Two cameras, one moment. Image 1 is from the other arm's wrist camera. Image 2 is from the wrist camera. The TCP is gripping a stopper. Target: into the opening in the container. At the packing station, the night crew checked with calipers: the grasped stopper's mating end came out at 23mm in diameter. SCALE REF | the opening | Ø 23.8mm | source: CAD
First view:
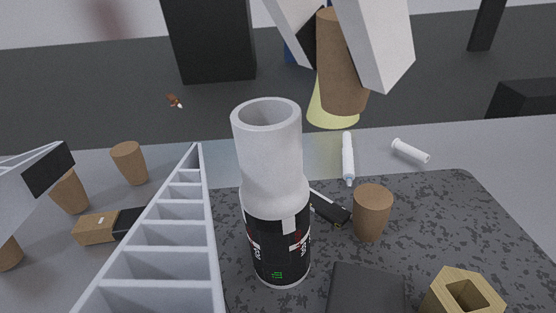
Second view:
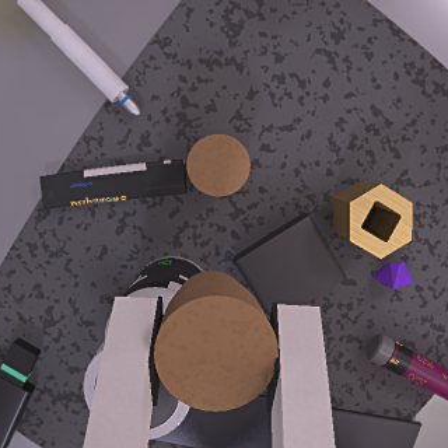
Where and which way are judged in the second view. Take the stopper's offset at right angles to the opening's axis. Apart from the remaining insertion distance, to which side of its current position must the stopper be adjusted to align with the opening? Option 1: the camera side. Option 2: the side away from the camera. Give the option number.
2
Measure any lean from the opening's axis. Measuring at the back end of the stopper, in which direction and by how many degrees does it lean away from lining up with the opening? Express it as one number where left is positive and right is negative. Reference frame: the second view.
-3°
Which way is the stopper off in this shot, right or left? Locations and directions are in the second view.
It's off to the right.
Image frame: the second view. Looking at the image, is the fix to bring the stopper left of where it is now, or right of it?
The fix is to bring it left.
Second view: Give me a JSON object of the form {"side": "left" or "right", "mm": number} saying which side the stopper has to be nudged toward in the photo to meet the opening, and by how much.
{"side": "left", "mm": 13.2}
